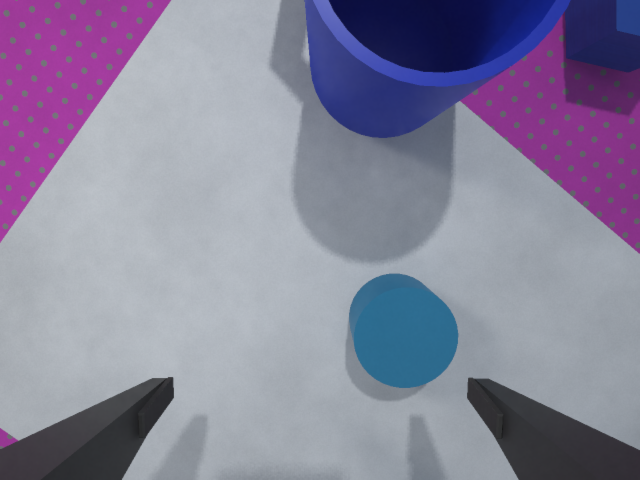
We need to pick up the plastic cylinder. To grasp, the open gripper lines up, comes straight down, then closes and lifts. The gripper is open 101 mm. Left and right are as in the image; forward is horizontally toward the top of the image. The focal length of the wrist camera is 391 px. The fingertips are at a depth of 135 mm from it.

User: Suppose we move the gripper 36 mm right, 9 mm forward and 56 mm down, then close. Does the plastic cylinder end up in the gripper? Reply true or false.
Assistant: true

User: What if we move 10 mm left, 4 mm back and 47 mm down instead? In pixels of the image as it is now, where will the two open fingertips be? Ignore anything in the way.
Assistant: [191, 345] and [408, 346]

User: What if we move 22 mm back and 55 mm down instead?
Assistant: [217, 375] and [423, 375]

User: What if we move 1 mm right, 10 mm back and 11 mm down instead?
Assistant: [188, 396] and [456, 397]
